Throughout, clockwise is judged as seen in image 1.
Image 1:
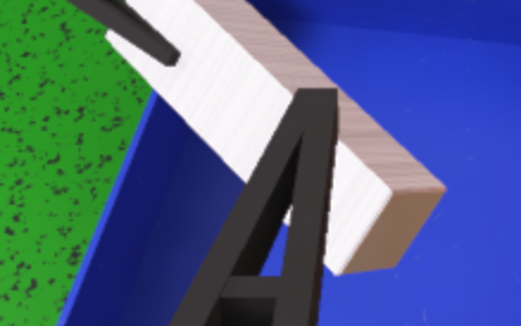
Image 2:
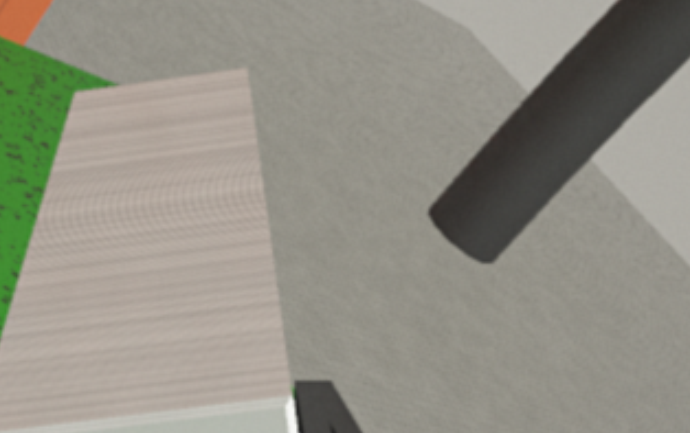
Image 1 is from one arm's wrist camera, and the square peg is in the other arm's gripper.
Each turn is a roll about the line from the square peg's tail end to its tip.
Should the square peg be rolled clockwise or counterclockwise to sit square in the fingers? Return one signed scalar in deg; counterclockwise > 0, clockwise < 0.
9

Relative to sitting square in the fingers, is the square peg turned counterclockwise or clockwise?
Clockwise

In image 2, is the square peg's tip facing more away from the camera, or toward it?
Away
